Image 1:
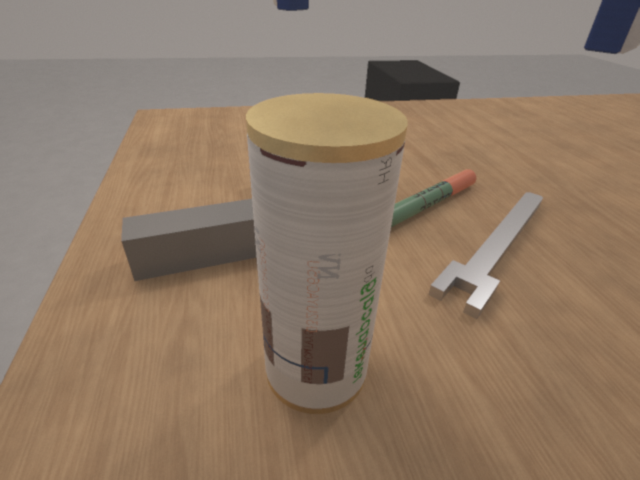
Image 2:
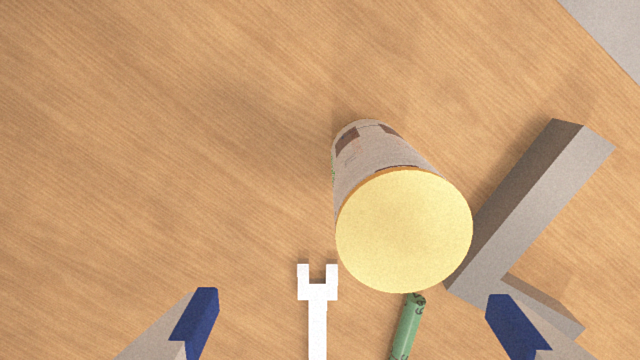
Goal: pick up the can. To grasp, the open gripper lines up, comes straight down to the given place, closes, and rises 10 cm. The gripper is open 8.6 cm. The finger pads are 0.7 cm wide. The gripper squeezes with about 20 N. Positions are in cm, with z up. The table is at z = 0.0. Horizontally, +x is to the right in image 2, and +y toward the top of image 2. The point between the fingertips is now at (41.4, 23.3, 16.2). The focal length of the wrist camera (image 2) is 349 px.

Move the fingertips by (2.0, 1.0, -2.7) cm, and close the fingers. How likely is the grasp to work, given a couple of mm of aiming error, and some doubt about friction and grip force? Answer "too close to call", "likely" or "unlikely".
too close to call
